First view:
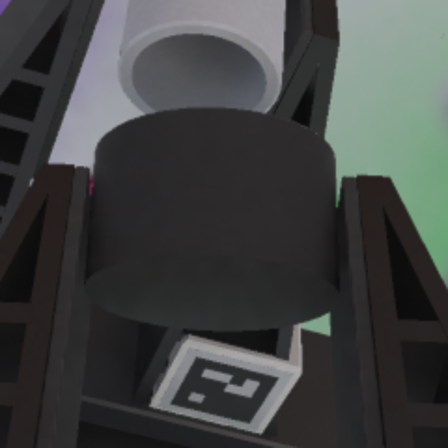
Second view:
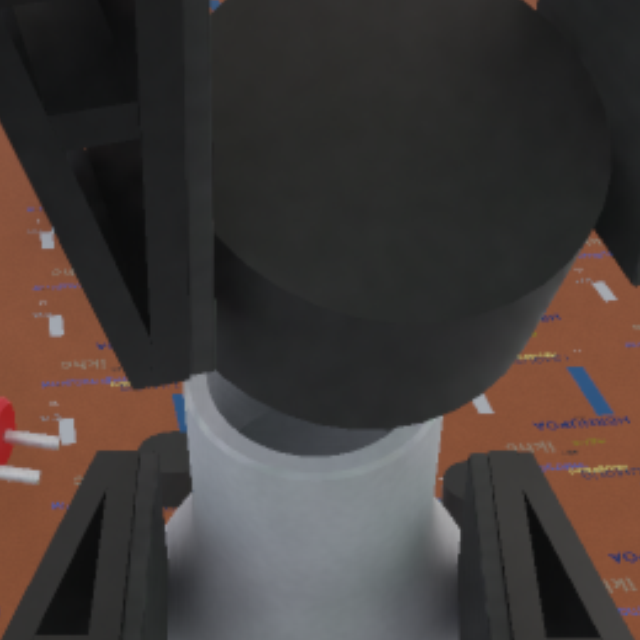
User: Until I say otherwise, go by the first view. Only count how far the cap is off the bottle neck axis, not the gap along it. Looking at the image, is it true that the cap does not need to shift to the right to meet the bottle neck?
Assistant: Yes
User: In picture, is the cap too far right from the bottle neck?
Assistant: Yes
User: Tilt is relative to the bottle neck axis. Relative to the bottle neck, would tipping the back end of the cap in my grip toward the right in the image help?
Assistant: No
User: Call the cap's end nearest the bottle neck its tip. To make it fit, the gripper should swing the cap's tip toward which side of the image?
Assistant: Right
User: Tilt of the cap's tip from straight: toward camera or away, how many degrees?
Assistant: Toward, 15°
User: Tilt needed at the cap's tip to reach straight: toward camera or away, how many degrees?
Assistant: Away, 15°
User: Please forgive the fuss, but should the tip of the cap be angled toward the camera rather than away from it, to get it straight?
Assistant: No
